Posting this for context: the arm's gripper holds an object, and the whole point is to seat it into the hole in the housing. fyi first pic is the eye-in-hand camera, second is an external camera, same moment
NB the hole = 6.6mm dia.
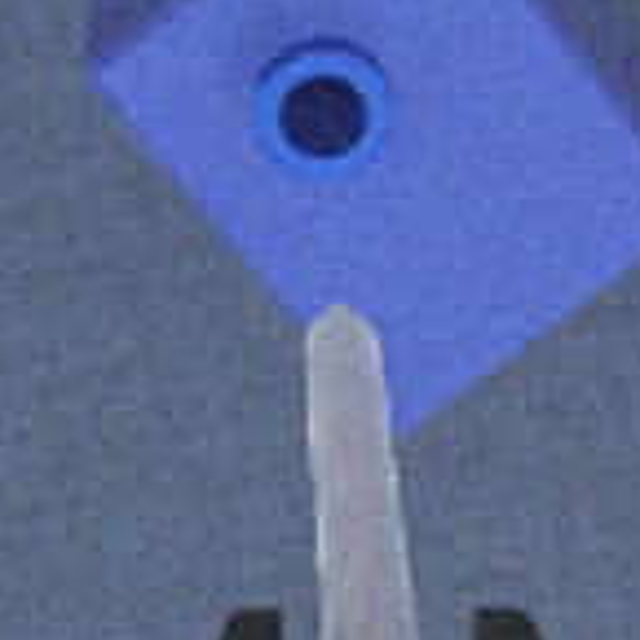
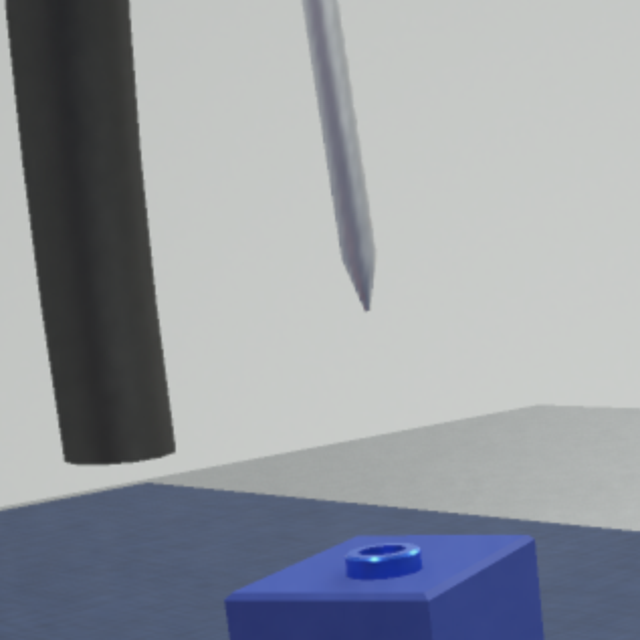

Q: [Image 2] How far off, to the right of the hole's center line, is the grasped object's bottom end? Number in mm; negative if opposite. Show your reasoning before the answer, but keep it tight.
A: Leading end at (367, 311), hole at (382, 550)
Gap along the axis ≈ 32.2 mm
Pushed straight in, it lands at (394, 547)
Its miss has a component of 12.2 px right
Scale that way ≈ 7.4 px/mm
Offset = 12.2 / 7.4 = 1.6 mm
Final answer: 1.6
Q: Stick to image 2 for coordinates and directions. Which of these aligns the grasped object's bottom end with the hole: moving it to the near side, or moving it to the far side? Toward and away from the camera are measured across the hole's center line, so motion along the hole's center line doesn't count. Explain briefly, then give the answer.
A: Image 2: leading end at (367, 311), hole at (382, 550)
Image 1: leading end at (337, 307), hole at (323, 117)
Let g be the gap along the axis, d the offset away from image 2's camera, and s the offset to the right in image 2
s ≈ 1.6 mm
In image 2 it looks 31.7 mm out along the axis: 0.98 g + 0.19 d = 31.7
In image 1 it looks -0.1 mm across the axis (right is positive): 0.88 d - 0.48 s = -0.1
Solving: g = 32.2 mm, d = 0.8 mm
Final answer: near side
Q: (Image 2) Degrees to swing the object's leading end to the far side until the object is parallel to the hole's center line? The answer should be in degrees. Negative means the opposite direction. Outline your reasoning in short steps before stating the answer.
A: If it were straight, the object would be seen about 87° from end-on
It's seen about 87° from end-on
Its back end leans 87 - 87 = 0°
Final answer: 0
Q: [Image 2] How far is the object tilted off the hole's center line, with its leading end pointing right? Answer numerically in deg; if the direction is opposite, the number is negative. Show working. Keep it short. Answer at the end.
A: Leading end at (367, 311)
30 mm back along its center line: (331, 74)
If it were straight, that would be at (340, 74)
The difference has a component of 9.0 px left
At about 7.95 px/mm, that's 9.0 / 7.95 = 1.1 mm
Its back end leans asin(1.1 / 30) = 2° that way, so its leading end points right
Final answer: 2
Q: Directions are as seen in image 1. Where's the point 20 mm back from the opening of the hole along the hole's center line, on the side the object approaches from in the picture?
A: (331, 213)
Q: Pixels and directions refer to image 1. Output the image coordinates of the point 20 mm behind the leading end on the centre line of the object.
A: (349, 425)
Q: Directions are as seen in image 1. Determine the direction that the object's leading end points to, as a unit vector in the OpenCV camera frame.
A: [0.00, -0.26, 0.97]
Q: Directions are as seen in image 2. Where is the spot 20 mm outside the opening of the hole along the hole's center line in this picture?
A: (365, 404)
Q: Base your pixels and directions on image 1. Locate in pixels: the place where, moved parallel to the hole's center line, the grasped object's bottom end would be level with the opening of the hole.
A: (324, 140)
